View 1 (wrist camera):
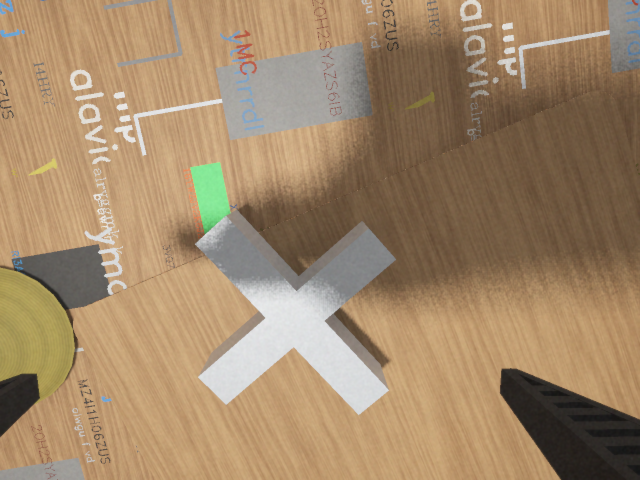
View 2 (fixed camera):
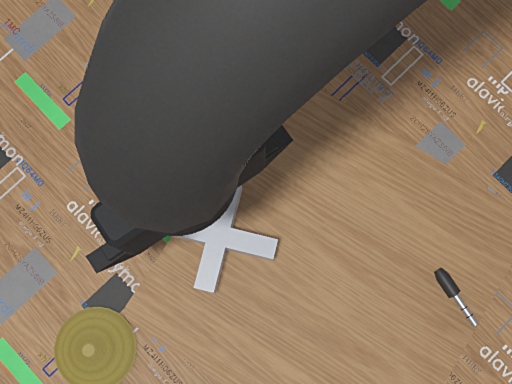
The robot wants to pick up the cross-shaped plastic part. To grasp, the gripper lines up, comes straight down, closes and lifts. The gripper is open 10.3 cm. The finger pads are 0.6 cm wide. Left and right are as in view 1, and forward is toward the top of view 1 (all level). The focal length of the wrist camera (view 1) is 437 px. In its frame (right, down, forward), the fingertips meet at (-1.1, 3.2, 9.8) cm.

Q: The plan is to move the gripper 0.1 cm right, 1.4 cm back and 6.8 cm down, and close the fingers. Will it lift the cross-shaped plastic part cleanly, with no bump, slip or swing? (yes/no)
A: no

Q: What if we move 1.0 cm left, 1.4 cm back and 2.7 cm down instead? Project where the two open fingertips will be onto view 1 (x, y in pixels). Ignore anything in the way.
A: (67, 384) and (423, 380)

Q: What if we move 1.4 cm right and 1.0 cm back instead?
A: (104, 426) and (556, 420)
